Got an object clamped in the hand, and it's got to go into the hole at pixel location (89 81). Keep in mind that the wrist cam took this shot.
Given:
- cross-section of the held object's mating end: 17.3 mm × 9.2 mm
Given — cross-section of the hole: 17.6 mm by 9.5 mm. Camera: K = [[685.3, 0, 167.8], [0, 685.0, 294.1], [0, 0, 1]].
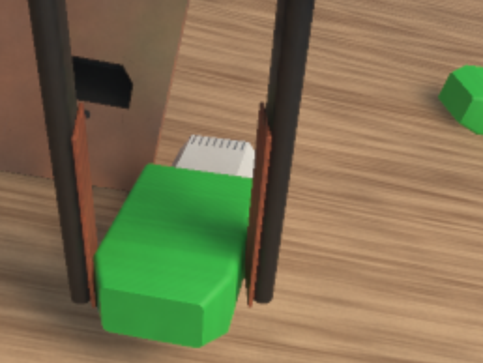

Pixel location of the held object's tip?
(219, 157)
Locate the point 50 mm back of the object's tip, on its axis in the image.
(155, 307)
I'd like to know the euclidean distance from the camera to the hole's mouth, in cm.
14.6 cm
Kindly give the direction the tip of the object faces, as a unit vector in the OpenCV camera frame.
[0.26, -0.63, 0.73]
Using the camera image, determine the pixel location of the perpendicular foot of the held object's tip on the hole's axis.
(88, 89)
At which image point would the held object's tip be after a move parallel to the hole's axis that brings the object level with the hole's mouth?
(218, 148)
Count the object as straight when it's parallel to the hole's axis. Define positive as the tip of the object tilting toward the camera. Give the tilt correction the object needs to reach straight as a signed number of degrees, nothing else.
3
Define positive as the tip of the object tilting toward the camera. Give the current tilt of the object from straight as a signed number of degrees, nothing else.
-3
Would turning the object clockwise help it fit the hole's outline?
Yes.
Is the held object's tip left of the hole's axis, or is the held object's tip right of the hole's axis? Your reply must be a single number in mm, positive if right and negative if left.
27.4
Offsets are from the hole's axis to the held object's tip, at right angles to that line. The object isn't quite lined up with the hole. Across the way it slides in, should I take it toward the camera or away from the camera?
toward
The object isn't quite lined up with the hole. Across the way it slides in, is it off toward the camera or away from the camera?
away
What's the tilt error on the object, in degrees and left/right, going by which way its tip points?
15° right
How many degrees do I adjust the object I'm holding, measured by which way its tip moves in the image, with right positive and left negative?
-15°
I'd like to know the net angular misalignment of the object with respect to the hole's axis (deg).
15°
